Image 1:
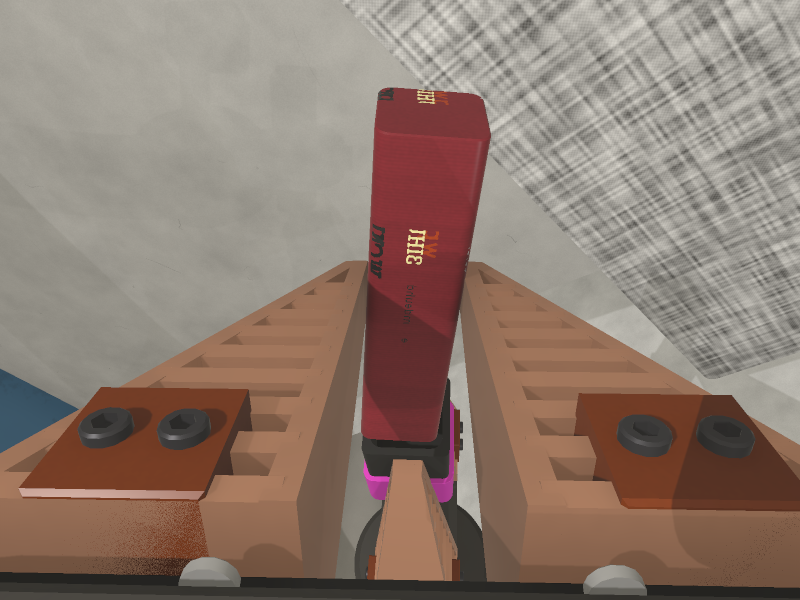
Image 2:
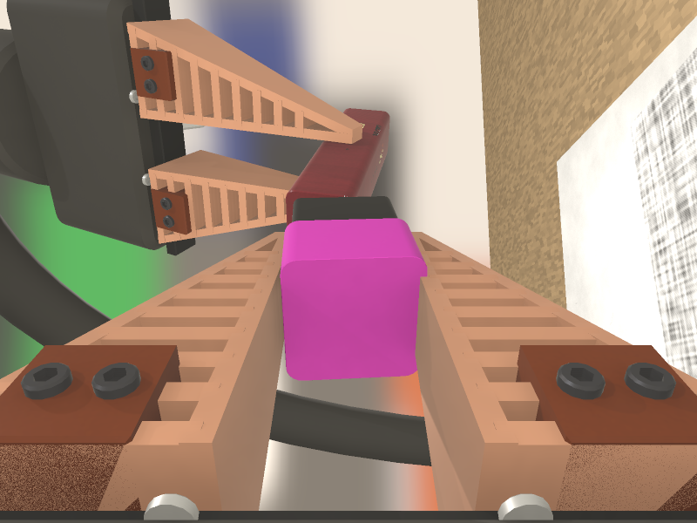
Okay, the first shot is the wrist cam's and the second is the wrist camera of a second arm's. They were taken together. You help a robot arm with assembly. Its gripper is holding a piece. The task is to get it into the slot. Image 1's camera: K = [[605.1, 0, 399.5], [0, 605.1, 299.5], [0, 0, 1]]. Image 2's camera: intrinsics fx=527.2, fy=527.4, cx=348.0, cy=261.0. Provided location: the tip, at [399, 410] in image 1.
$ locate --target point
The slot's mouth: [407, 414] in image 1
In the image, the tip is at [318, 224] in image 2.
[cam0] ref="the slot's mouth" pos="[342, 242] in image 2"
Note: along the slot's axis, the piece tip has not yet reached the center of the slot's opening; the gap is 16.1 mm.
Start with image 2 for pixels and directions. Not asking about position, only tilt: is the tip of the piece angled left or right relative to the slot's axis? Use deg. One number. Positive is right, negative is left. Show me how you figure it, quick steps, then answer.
Tip at [318, 224]
50 mm back along its center line: [350, 161]
If it were straight, that would be at [316, 175]
The difference has a component of 35.3 px right
At about 2.65 px/mm, that's 35.3 / 2.65 = 13.3 mm
Its tail end leans asin(13.3 / 50) = 15° that way, so its tip points left
Answer: -15
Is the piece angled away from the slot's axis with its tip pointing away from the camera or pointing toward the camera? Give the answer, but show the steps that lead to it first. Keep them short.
Tip at [318, 224]
50 mm back along its center line: [350, 161]
If it were straight, that would be at [316, 175]
The difference has a component of 11.5 px toward the camera
At about 2.59 px/mm, that's 11.5 / 2.59 = 4.4 mm
Its tail end leans asin(4.4 / 50) = 5° that way, so its tip points away from the camera
Answer: away
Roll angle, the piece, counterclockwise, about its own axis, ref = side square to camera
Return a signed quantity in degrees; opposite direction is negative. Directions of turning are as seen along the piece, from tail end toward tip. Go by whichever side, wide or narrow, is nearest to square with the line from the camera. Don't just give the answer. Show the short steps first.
Across its tip, its midline runs from [286, 220] to [352, 228]
Square to the camera, that would run from [288, 208] to [348, 239]
So it's rolled about 24° clockwise
Answer: -24
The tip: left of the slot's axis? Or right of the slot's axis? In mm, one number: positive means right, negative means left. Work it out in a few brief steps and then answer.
Tip at [318, 224], slot at [342, 242]
Gap along the axis ≈ 16.1 mm
Pushed straight in, it lands at [320, 246]
Its miss has a component of 22.8 px left
Scale that way ≈ 3.73 px/mm
Offset = 22.8 / 3.73 = 6.1 mm
Answer: -6.1
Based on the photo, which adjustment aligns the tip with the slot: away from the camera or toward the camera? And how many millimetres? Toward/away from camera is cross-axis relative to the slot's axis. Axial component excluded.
0.6 mm toward
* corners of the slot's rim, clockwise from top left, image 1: [374, 381], [443, 383], [442, 449], [369, 446]
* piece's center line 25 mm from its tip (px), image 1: [406, 345]
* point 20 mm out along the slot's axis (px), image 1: [403, 383]
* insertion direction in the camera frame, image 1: [0.06, 0.56, 0.82]
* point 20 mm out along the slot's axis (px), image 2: [338, 215]
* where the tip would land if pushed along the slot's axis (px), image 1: [402, 433]
